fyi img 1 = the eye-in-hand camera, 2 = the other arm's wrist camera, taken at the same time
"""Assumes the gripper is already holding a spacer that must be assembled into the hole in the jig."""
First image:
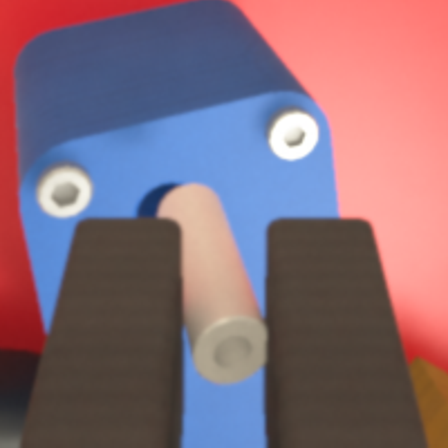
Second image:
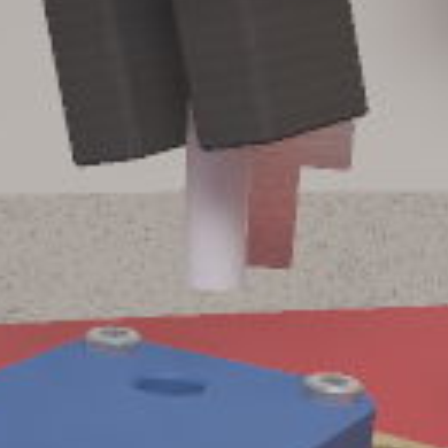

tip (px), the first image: (189, 212)
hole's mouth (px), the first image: (168, 214)
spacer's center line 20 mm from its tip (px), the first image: (230, 344)
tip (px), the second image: (213, 282)
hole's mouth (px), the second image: (168, 382)
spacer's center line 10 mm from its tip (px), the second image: (216, 195)
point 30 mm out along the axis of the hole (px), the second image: (188, 115)
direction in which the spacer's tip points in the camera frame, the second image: [-0.03, 0.93, 0.38]
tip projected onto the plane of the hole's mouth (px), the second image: (206, 372)
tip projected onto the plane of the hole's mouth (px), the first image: (171, 164)
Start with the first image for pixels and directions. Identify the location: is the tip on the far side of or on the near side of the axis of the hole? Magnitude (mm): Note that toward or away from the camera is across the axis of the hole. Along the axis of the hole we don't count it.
near side, 6 mm
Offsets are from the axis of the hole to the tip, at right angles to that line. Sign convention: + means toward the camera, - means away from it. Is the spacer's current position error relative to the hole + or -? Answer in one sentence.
The error is +.
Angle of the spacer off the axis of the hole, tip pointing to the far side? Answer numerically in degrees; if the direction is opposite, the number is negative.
-1
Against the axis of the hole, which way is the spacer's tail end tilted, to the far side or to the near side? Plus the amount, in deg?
far side, 1°
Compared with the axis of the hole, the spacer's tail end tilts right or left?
left
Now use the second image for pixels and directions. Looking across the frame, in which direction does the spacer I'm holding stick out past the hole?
To the right.
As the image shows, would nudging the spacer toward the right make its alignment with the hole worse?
Yes
